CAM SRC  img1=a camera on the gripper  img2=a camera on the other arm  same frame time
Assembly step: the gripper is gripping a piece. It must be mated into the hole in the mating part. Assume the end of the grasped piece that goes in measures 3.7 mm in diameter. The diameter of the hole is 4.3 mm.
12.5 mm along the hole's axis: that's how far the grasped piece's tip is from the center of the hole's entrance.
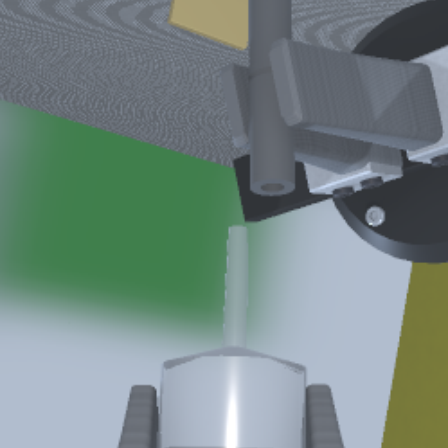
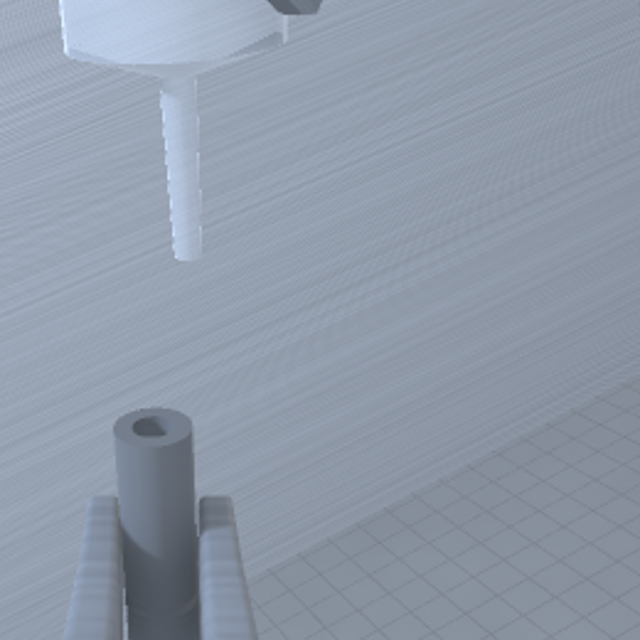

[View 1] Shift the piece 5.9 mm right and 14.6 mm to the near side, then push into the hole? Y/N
No. That move goes the wrong way. Move the piece 5.9 mm right and 14.6 mm to the far side. Then push it straight in.
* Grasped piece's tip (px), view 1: [238, 228]
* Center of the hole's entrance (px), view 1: [272, 187]
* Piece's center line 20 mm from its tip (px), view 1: [234, 353]
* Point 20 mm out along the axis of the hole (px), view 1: [274, 296]
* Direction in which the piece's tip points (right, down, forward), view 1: [0.03, -0.98, 0.21]
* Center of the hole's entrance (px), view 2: [153, 426]
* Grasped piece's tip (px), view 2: [188, 256]
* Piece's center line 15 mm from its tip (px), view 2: [180, 116]
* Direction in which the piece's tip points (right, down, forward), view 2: [0.06, 0.89, 0.44]
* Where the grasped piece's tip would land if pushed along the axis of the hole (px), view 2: [191, 359]
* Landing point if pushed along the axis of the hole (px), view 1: [237, 154]
